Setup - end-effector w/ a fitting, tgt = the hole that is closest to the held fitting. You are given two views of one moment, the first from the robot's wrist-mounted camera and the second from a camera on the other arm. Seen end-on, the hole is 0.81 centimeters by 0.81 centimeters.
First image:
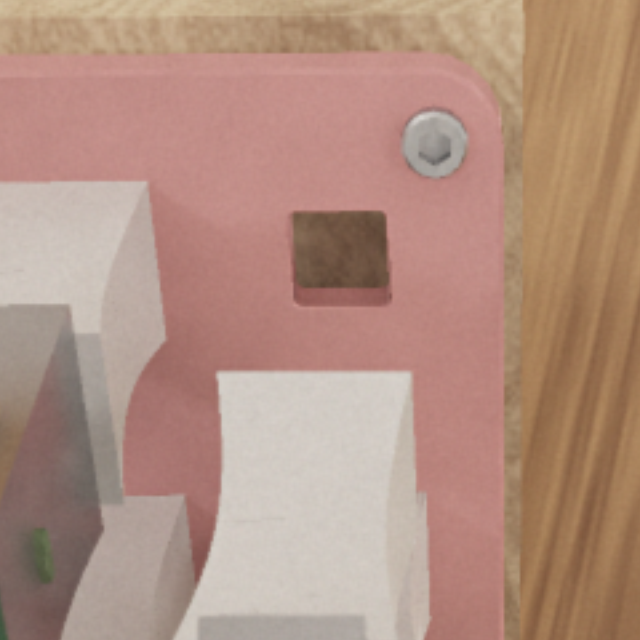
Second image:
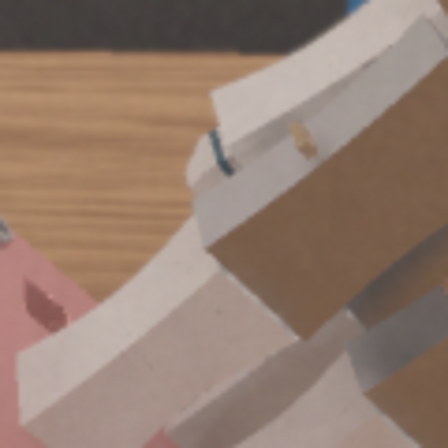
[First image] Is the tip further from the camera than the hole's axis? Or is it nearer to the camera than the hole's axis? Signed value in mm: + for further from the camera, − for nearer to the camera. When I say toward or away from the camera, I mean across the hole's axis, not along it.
-0.1
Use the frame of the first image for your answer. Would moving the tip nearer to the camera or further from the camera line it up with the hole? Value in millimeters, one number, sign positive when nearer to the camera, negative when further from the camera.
-0.1
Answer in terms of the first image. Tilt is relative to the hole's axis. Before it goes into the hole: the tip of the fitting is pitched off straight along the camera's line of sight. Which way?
Toward the lens
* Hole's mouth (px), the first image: (339, 260)
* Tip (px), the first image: (327, 395)
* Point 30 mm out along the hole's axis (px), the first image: (321, 427)
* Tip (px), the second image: (195, 190)
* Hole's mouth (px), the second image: (47, 312)
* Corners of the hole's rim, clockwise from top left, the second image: (23, 276), (67, 312), (71, 348), (26, 312)
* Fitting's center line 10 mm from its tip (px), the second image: (264, 146)
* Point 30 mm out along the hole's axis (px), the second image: (226, 166)
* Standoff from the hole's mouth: 25.1 mm
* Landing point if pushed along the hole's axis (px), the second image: (47, 311)
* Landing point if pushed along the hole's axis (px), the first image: (341, 259)
